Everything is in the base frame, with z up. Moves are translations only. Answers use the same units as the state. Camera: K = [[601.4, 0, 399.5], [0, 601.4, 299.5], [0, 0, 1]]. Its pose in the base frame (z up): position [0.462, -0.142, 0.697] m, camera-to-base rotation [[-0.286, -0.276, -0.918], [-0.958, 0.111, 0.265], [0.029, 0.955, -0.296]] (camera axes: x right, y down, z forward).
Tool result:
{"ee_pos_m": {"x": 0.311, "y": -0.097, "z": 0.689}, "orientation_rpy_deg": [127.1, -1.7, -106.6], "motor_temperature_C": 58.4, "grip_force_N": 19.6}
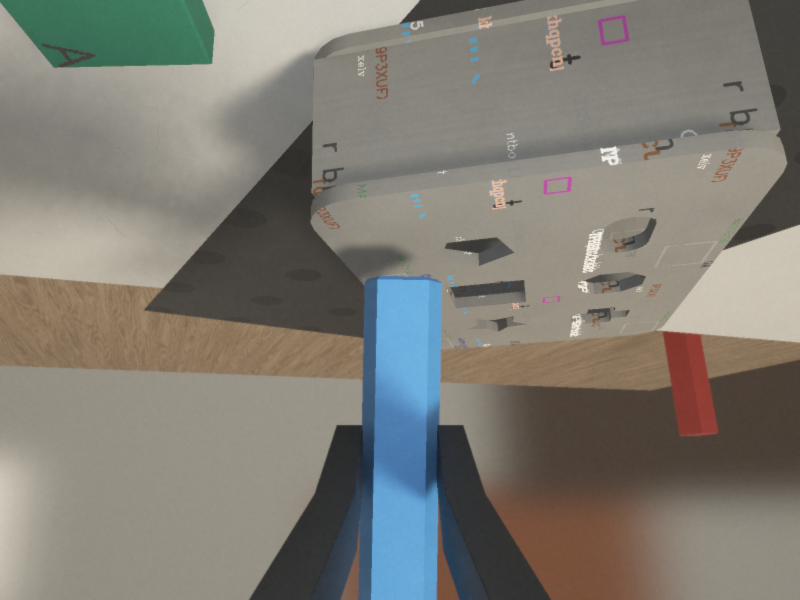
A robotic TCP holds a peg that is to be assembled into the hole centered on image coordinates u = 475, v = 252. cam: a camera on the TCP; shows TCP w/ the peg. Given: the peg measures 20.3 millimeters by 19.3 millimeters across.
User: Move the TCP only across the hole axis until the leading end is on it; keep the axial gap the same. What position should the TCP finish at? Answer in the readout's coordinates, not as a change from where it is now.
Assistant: {"x": 0.299, "y": -0.114, "z": 0.689}
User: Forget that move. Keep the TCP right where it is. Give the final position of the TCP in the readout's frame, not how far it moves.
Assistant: {"x": 0.311, "y": -0.097, "z": 0.689}
